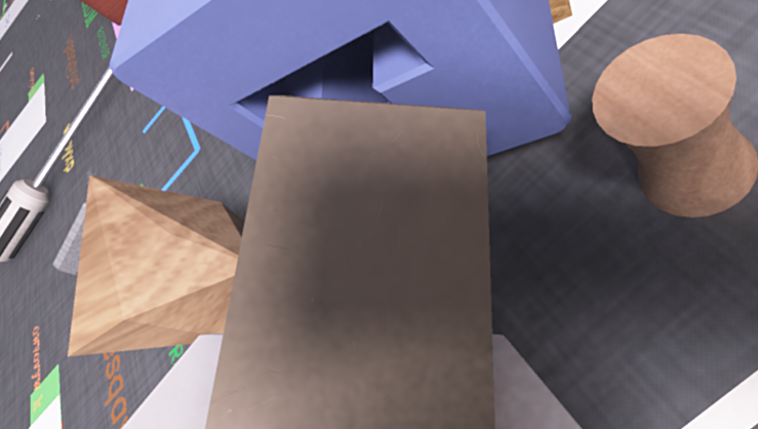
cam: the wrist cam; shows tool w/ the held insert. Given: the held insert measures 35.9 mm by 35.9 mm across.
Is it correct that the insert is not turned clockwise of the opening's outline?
No

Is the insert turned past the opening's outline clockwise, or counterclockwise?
clockwise

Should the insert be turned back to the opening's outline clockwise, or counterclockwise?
counterclockwise

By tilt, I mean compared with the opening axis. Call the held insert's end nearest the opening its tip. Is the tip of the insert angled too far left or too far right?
Too far right

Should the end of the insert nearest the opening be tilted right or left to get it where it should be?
left

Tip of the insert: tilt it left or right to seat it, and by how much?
Left by 3°

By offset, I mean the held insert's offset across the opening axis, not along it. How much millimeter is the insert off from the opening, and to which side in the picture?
2 mm to the right
